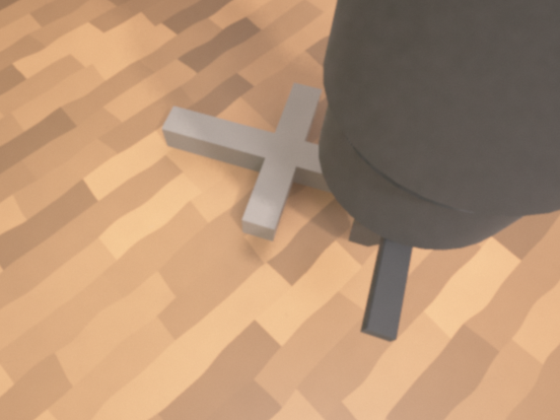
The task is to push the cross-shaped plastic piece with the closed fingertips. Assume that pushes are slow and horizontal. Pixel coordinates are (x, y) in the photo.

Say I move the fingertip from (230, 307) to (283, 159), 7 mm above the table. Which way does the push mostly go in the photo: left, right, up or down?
up

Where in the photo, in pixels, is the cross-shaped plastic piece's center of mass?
(284, 157)

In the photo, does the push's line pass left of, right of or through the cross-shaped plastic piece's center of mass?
Through it

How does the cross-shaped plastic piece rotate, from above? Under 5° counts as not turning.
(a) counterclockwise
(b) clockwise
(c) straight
c
